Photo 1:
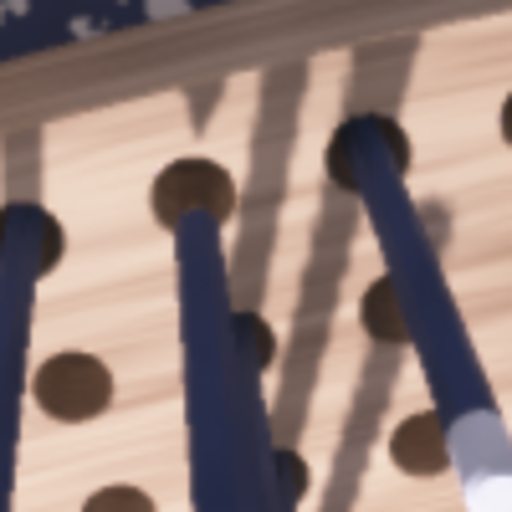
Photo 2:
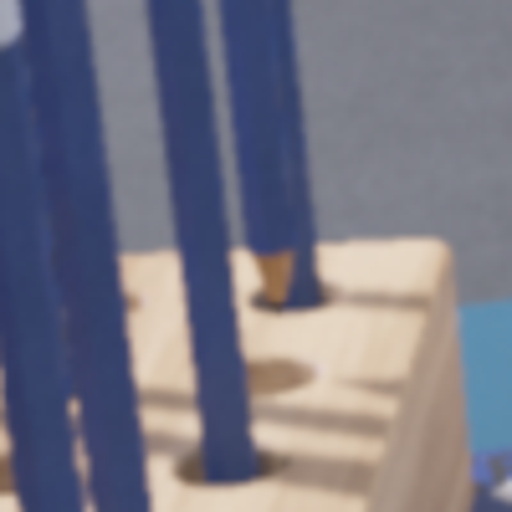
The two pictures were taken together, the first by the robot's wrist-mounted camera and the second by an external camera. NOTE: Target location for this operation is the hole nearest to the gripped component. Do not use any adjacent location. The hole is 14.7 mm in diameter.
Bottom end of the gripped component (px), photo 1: [194, 203]
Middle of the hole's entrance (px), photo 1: [193, 197]
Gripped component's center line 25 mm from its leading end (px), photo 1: [200, 271]
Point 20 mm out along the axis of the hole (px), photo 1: [199, 248]
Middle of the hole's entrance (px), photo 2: [266, 375]
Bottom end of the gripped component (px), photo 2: [278, 316]
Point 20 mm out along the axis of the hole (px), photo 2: [250, 238]
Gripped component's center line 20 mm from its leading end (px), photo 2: [263, 177]
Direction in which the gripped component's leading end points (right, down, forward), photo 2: [0.12, 0.90, 0.41]
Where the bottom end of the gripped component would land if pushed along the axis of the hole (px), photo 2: [285, 375]
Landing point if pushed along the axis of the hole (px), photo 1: [192, 182]
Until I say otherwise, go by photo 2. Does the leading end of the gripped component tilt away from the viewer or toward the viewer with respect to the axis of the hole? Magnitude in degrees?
0 degrees
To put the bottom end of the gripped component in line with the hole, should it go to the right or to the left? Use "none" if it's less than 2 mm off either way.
Left
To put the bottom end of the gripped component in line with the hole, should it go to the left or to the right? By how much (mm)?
2.6 mm left
